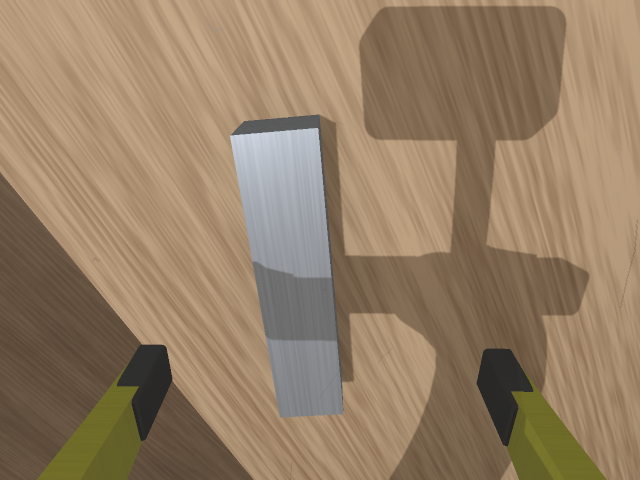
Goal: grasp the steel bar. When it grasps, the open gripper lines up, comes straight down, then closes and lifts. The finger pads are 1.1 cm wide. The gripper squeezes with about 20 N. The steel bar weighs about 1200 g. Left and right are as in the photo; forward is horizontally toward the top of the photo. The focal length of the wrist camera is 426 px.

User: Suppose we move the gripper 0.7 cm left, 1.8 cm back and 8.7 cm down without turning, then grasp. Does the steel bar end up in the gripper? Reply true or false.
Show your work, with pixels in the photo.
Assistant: Open fingertips: (221, 268) and (401, 270)
Their height above the table: 1.4 cm
Way in: clear.
The fingers overlap it by 1.8 cm from their tips.
Width at the pads: 3.4 cm
Once gripped, the pads press on it head-on.
Weight: about 1200 g
Center of mass: (297, 279), 0.4 cm horizontally from the middle of where it's gripped
The pads can hold that.
Answer: true
